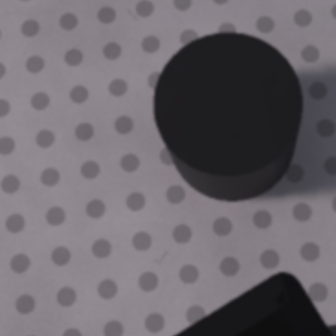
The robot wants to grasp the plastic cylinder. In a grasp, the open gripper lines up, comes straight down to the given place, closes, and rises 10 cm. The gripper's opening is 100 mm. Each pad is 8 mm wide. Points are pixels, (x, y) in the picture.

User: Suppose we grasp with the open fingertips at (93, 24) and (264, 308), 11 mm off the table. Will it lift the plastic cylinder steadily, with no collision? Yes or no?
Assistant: No
